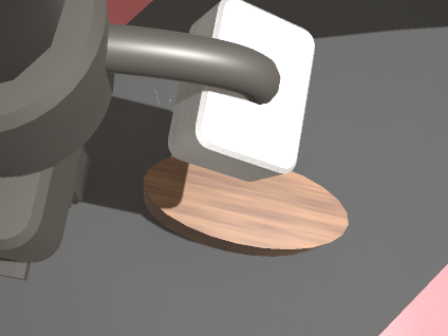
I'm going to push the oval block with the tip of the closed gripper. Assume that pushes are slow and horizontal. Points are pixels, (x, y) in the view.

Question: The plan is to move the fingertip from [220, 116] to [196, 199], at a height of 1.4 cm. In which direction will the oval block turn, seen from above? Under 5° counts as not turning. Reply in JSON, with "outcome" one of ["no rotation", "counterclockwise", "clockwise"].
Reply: {"outcome": "counterclockwise"}
